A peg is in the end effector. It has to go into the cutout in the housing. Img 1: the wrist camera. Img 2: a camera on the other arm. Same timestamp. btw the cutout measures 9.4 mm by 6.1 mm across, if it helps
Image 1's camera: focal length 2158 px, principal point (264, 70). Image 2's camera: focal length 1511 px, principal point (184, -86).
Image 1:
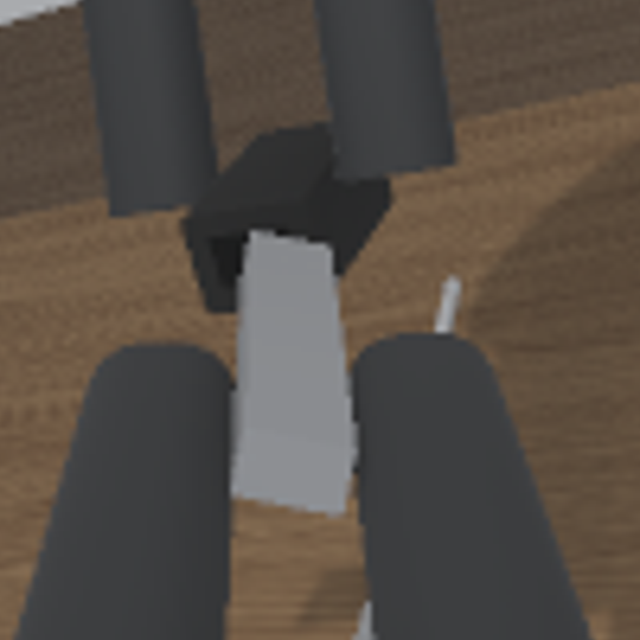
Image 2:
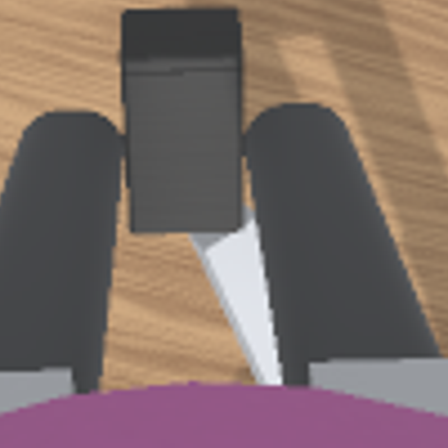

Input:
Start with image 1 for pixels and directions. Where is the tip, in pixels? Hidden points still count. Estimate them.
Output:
(285, 262)
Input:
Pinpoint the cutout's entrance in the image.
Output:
(255, 258)
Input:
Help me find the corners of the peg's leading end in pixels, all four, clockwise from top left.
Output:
(250, 230), (330, 245), (320, 294), (241, 278)
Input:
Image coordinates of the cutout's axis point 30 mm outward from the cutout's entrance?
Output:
(156, 384)
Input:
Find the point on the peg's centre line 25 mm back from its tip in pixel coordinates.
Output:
(288, 323)
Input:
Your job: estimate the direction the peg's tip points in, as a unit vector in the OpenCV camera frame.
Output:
[0.00, -0.14, 0.99]
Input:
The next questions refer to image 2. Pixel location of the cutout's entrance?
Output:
(186, 203)
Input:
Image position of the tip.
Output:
(223, 225)
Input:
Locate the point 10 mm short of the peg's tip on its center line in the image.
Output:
(250, 284)
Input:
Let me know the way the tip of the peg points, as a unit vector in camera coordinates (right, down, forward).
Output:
[-0.37, -0.86, -0.36]
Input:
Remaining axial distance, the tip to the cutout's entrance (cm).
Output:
0.4 cm
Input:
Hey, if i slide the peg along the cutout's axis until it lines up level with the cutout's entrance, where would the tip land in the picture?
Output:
(223, 204)
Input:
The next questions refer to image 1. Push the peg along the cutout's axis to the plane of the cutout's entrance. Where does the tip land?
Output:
(295, 249)
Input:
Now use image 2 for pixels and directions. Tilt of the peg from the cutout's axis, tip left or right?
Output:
Left
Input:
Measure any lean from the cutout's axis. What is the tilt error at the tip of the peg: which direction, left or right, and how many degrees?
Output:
Left, 20°
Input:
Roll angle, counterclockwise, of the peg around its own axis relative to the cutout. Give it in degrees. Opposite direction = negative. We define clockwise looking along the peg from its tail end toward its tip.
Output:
-26
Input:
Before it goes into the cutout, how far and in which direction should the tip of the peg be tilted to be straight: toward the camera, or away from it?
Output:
6° toward the camera
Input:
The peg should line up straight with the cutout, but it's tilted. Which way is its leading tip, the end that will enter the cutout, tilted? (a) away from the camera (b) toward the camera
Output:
a
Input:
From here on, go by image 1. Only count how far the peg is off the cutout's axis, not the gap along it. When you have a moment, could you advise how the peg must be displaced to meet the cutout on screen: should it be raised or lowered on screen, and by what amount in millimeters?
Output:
Lowered, 2 mm
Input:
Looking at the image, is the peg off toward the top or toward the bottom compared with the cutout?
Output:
It's off toward the top of the image.
